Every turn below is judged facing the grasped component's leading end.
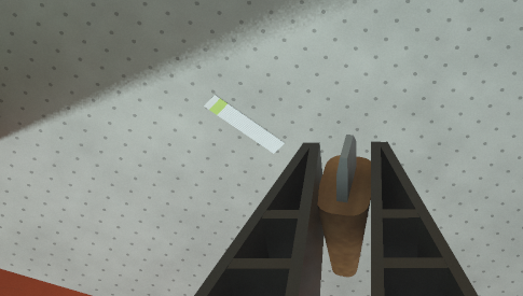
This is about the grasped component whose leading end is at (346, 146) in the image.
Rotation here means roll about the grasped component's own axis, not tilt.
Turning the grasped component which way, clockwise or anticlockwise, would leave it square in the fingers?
Anticlockwise
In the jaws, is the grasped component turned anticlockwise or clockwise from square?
Clockwise
